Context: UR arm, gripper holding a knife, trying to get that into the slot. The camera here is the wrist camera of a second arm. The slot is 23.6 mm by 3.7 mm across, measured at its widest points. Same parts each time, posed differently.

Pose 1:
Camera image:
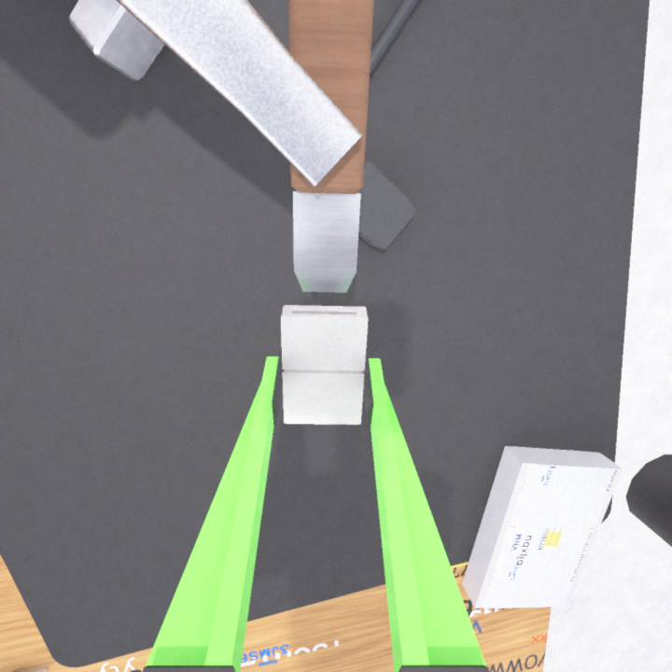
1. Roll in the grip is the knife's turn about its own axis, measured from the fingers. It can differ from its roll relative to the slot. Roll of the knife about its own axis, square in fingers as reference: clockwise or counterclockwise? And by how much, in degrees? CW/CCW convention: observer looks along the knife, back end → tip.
0.0°
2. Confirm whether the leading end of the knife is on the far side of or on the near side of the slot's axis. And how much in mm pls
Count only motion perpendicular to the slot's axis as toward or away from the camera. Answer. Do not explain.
3.0 mm to the far side
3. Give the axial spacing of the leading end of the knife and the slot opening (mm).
6.4

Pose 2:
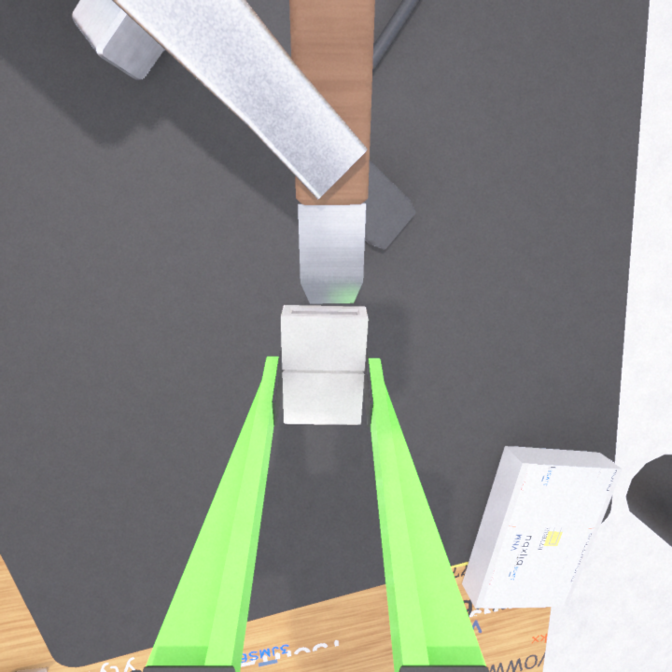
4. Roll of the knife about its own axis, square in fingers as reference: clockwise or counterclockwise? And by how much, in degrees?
2.6° counterclockwise
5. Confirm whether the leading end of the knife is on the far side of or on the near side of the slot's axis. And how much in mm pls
0.4 mm to the far side
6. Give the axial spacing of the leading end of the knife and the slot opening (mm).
3.1

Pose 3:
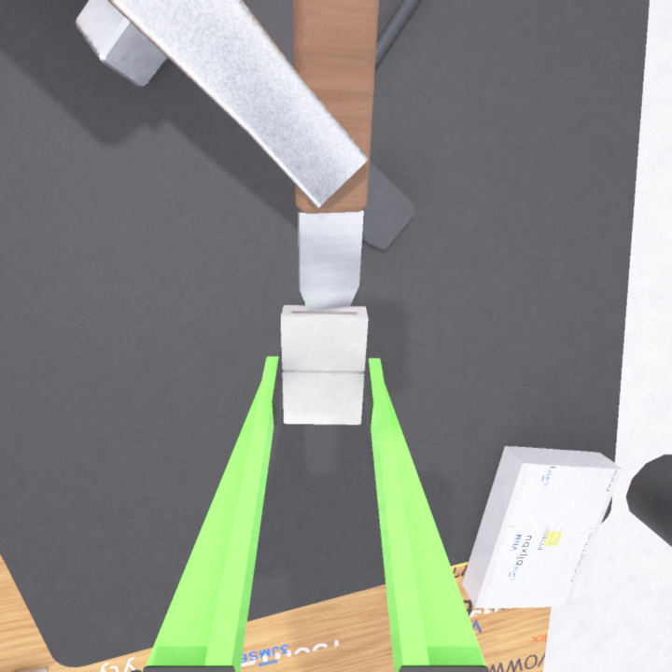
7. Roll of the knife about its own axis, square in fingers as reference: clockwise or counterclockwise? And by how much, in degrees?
18.1° counterclockwise
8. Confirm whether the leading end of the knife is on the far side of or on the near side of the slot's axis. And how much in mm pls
1.1 mm to the far side
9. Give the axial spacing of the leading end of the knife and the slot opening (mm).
0.7

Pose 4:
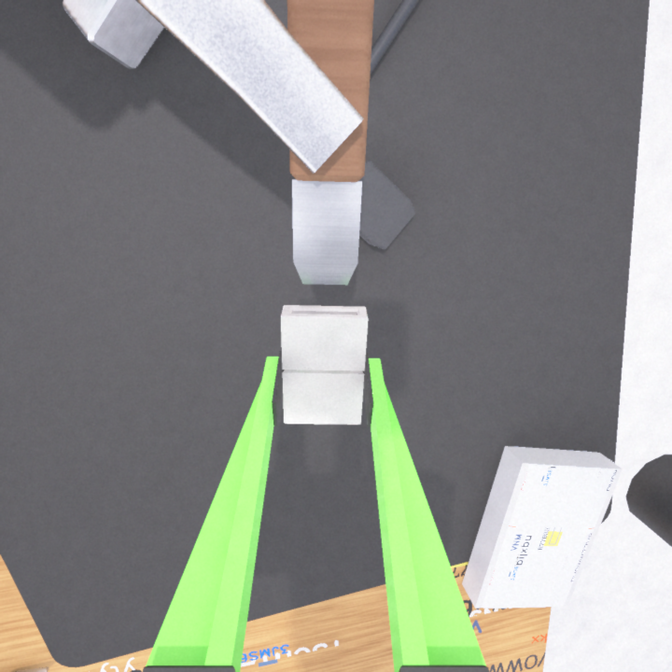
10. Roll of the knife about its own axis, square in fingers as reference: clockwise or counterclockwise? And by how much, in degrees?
0.0°
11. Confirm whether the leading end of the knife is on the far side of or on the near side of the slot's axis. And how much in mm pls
0.0 mm
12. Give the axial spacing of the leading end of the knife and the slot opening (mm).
10.3

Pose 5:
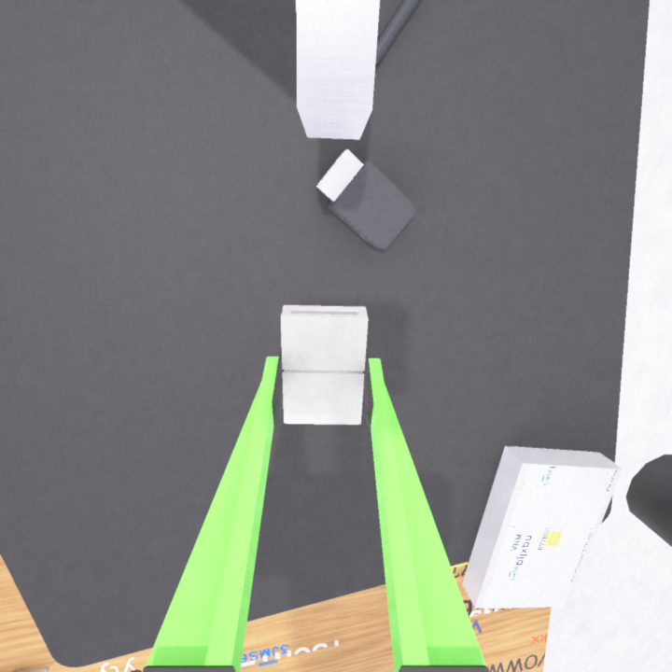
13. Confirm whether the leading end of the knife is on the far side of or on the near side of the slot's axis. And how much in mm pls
1.0 mm to the near side
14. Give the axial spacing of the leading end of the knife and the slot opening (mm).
56.6

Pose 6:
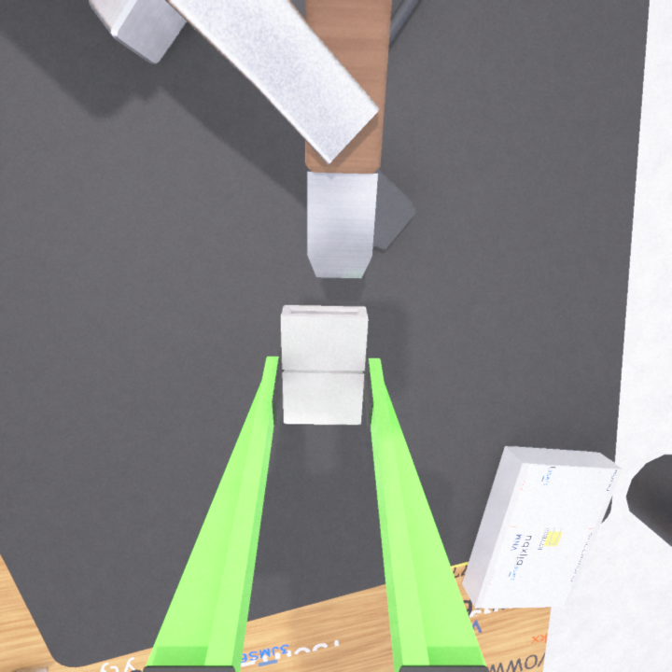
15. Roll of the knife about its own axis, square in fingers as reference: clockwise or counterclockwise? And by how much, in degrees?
2.6° counterclockwise
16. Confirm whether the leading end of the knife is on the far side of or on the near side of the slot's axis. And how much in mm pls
0.2 mm to the far side
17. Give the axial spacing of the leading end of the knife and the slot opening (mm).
12.8

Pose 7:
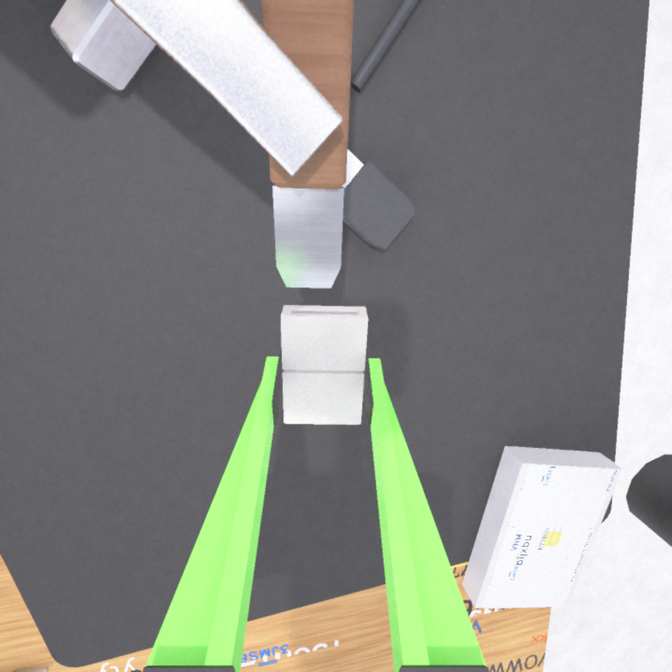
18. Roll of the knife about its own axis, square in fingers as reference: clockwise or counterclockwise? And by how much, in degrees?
0.0°
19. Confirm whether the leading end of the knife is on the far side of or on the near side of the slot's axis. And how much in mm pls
0.4 mm to the far side
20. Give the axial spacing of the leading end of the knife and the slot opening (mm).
9.0

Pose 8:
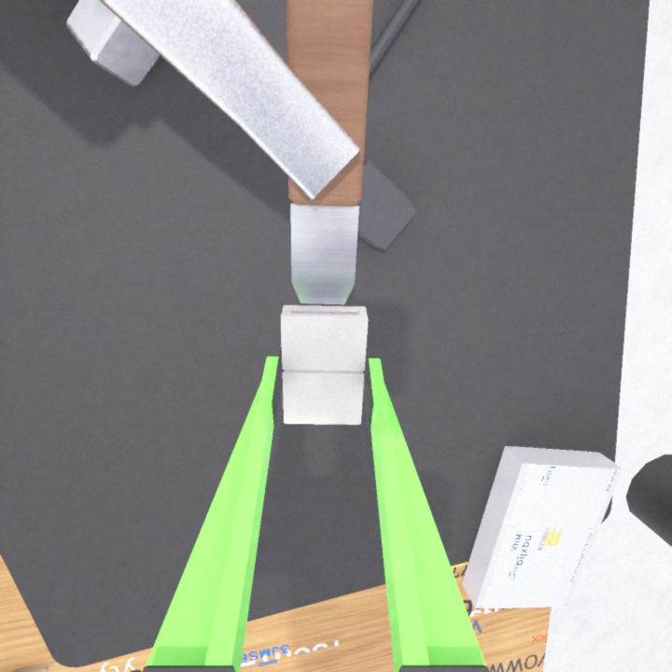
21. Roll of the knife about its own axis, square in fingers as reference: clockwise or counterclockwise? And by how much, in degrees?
0.0°
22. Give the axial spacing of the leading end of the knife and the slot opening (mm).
3.0
